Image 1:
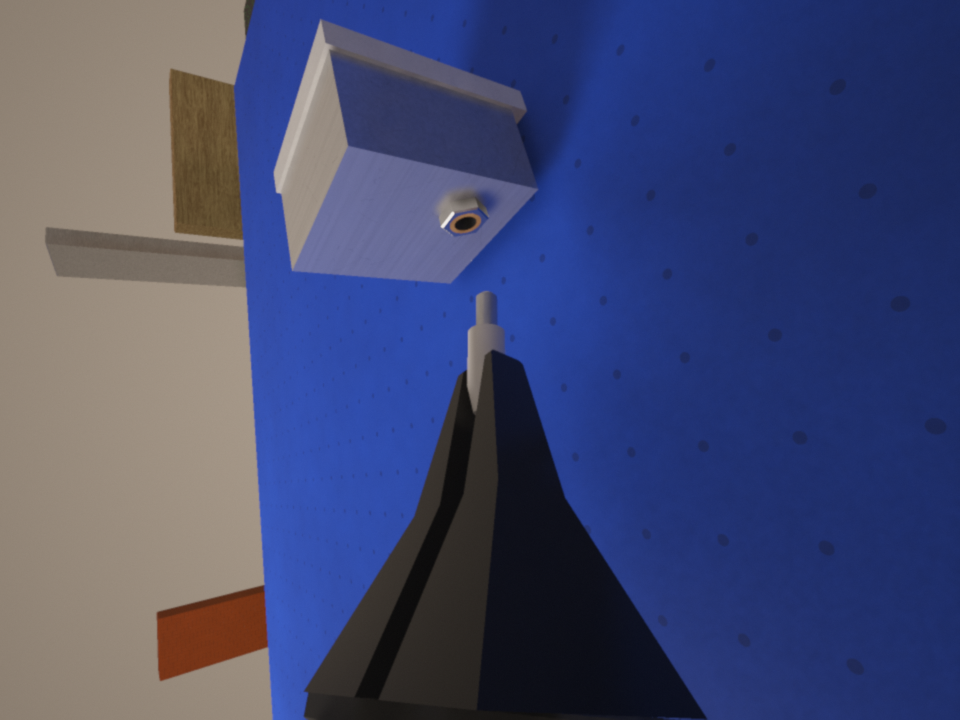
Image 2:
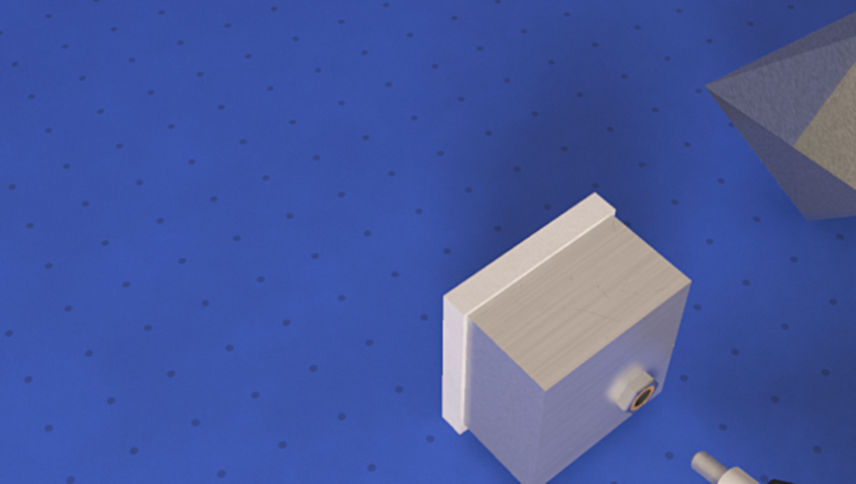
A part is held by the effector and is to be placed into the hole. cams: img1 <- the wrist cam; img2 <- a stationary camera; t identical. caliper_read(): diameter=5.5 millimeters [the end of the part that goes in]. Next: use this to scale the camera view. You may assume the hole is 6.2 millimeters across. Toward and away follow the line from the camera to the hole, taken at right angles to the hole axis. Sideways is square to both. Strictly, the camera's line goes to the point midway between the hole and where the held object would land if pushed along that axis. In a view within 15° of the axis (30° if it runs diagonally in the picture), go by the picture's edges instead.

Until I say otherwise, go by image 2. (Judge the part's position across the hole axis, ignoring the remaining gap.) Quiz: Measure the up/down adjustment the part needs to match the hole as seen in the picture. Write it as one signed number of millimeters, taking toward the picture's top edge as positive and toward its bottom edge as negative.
+2.0 mm
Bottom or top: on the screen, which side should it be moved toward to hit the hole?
top
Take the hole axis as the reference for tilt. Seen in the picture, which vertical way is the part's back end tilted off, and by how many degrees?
Up, 4.6°
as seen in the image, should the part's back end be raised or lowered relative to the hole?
it should be lowered.
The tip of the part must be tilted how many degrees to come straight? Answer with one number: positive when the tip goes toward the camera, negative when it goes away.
+14.5°
